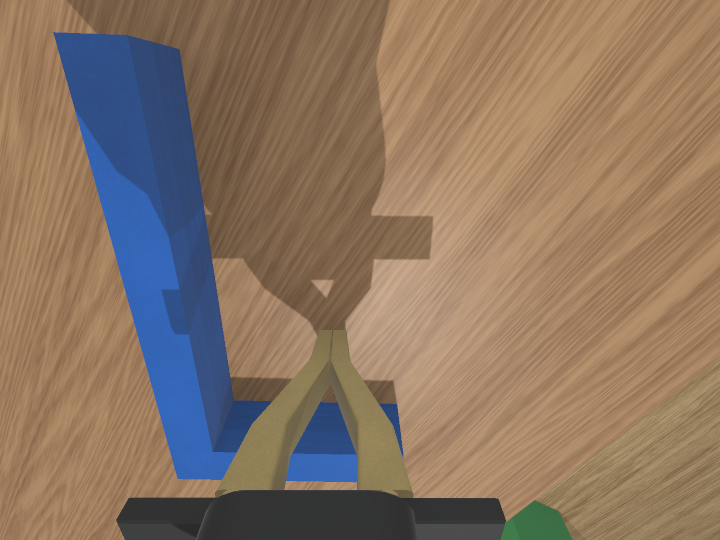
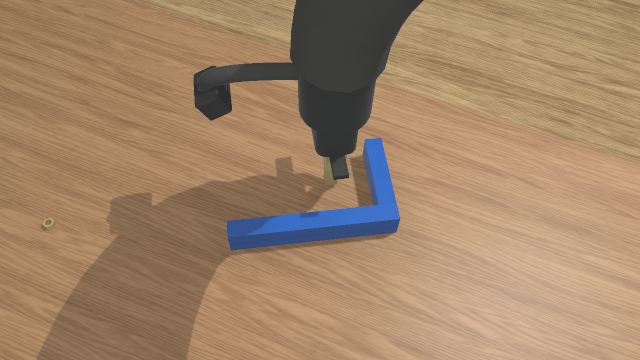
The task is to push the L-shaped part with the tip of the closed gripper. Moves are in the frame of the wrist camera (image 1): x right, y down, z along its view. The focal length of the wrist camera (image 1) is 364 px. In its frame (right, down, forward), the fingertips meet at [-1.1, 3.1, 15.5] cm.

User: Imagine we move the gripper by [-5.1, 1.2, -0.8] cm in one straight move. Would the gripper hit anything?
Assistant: Yes

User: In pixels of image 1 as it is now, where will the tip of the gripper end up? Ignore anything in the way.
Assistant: [205, 376]

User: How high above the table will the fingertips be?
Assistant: 1.8 cm

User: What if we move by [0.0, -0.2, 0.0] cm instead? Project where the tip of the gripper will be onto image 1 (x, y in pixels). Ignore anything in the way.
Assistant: [333, 337]
